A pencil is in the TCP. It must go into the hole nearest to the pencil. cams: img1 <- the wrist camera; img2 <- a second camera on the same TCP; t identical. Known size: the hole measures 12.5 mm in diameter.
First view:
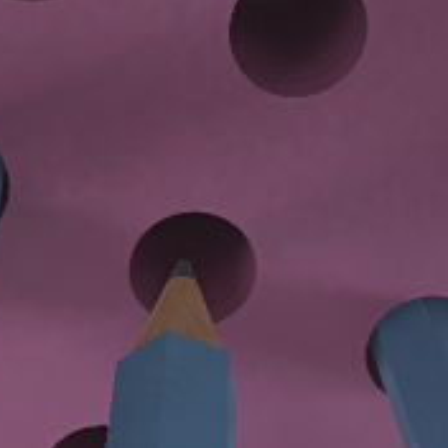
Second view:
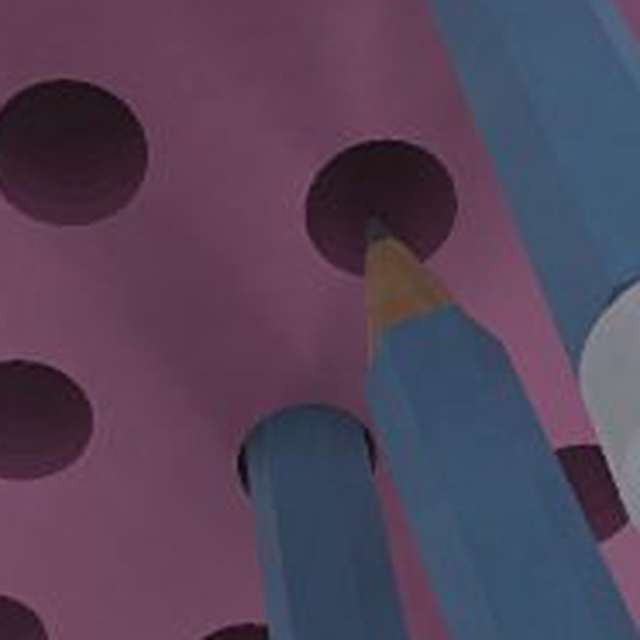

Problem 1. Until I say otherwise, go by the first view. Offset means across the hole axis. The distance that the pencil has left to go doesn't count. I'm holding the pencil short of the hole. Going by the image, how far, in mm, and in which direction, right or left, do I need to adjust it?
1 mm, right

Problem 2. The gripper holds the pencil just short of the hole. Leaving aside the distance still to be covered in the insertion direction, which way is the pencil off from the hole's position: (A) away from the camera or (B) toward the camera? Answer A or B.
B

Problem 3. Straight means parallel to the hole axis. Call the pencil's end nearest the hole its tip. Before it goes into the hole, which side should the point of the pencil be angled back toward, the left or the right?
It should be angled back toward the left.

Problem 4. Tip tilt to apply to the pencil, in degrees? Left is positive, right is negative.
+4°

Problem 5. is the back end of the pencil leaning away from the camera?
yes
